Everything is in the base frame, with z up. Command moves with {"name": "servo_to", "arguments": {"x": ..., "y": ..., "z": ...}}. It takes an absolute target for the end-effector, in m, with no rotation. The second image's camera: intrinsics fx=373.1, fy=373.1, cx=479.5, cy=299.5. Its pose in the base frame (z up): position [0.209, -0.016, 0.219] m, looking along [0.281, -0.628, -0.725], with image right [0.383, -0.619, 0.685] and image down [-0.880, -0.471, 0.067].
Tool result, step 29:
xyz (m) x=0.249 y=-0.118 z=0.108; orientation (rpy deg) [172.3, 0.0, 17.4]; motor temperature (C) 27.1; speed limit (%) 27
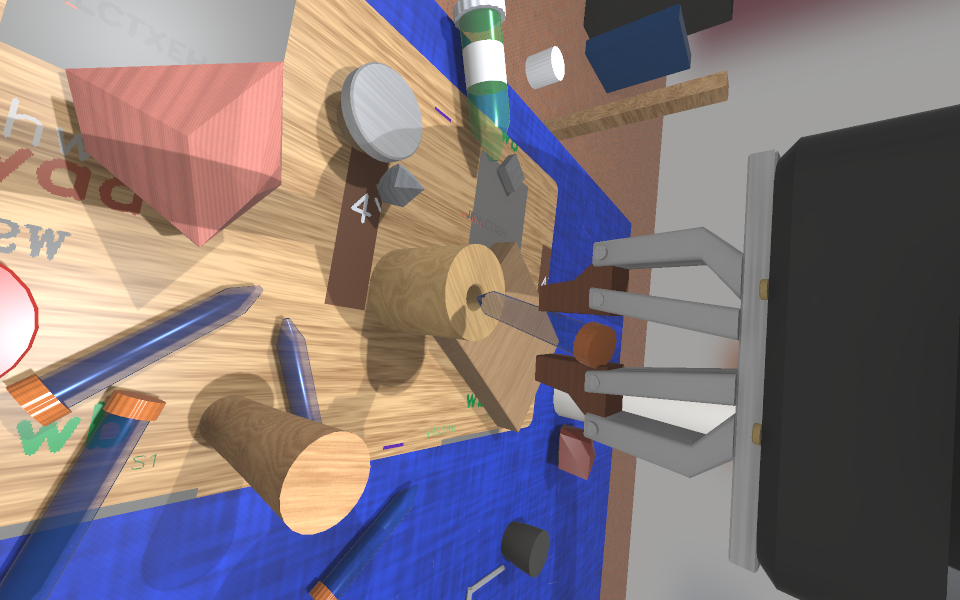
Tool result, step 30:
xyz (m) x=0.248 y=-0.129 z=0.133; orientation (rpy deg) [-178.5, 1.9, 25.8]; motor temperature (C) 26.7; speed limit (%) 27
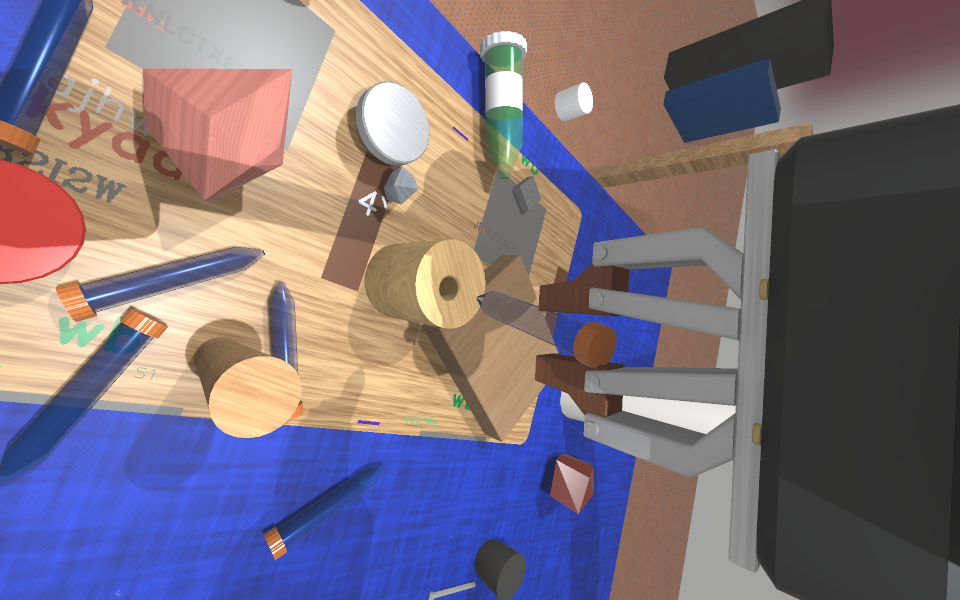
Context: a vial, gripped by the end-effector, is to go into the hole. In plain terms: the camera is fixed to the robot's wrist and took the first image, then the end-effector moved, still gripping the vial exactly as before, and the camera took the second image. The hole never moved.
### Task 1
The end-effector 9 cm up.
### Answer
{"name": "servo_to", "arguments": {"x": 0.248, "y": -0.129, "z": 0.223}}
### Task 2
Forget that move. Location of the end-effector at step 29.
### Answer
x=0.249 y=-0.118 z=0.108
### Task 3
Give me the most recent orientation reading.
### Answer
[-178.5, 1.9, 25.8]
